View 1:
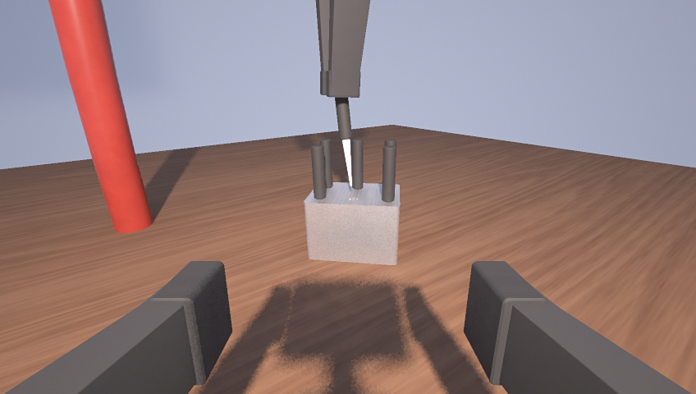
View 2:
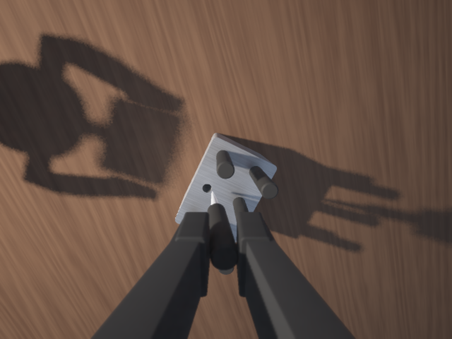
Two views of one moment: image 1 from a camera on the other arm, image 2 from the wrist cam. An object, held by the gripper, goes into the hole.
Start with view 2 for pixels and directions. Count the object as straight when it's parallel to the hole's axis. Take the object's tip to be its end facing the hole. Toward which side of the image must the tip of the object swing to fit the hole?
Right
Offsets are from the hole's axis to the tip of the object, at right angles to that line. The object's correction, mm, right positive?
-5.1 mm
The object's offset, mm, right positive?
5.1 mm
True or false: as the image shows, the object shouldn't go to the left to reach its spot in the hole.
False
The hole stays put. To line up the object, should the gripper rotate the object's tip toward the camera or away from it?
Rotate the tip 4° toward the camera.
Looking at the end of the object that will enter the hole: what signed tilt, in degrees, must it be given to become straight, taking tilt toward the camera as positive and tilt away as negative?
4°
